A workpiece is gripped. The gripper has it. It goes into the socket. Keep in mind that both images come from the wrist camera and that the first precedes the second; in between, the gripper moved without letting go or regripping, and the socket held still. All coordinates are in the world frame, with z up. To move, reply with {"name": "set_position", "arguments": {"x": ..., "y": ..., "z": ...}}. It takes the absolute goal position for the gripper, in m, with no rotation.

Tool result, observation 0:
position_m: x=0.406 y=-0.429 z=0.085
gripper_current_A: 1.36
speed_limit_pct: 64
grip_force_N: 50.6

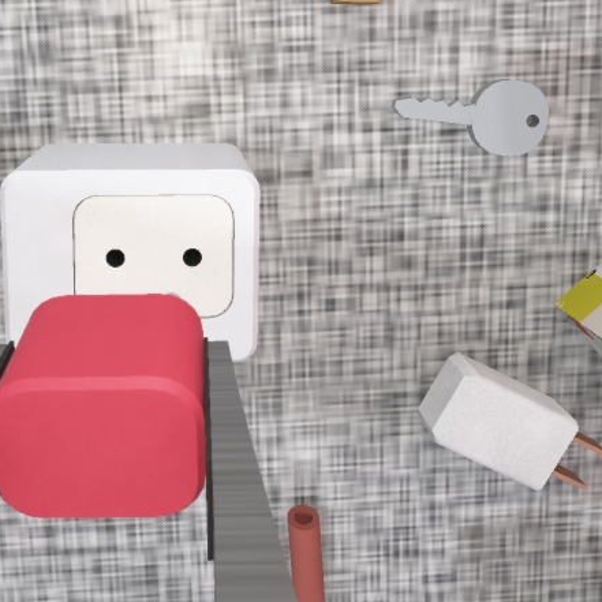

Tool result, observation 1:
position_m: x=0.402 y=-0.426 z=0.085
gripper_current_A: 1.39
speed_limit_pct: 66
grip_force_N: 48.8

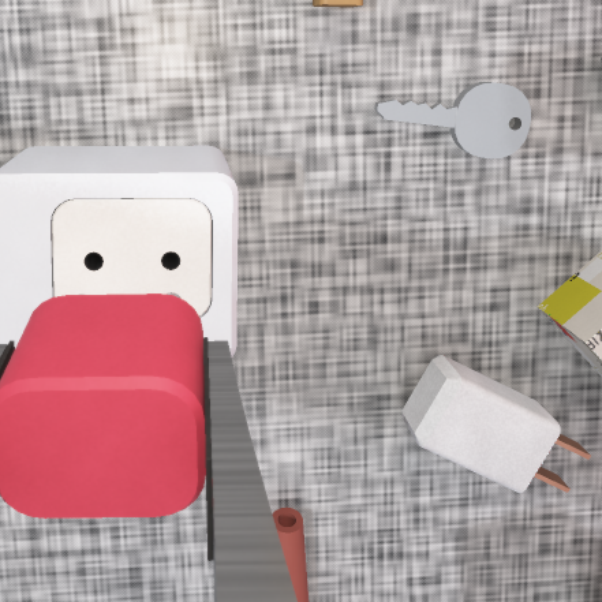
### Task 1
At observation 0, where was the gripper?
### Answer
x=0.406 y=-0.429 z=0.085
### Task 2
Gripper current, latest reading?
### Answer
1.39 A
